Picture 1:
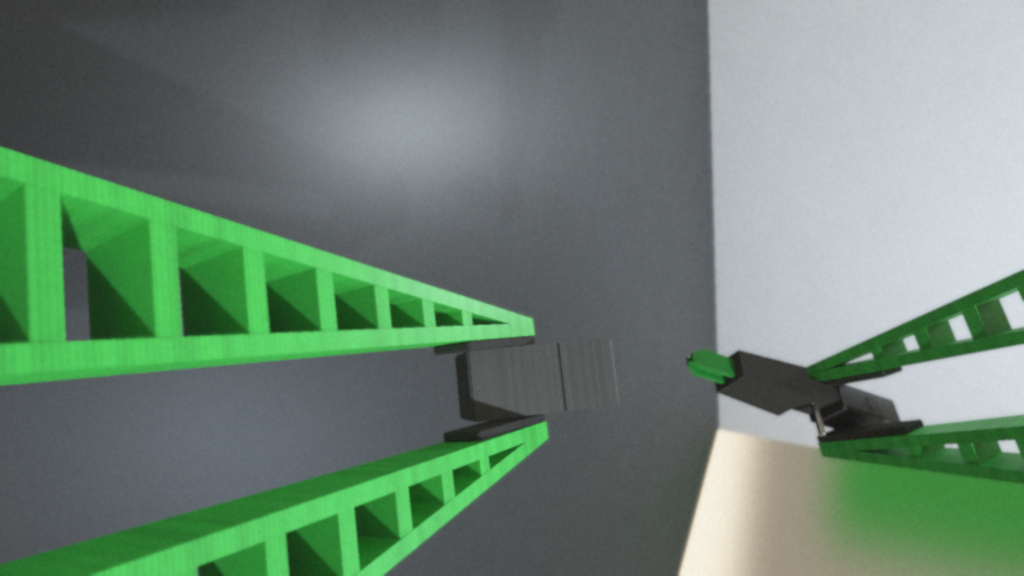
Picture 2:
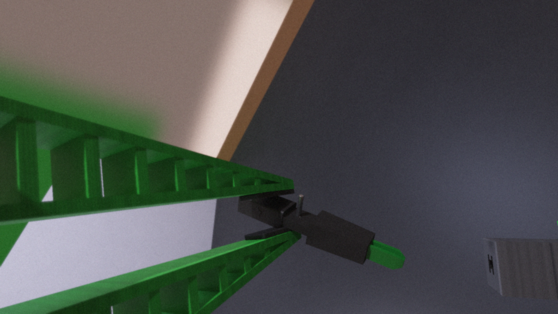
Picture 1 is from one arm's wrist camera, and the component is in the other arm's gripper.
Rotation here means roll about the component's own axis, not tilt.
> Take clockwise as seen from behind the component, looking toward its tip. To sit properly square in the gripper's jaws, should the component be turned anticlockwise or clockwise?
anticlockwise

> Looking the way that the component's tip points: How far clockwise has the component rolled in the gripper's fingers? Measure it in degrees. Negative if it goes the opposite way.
17
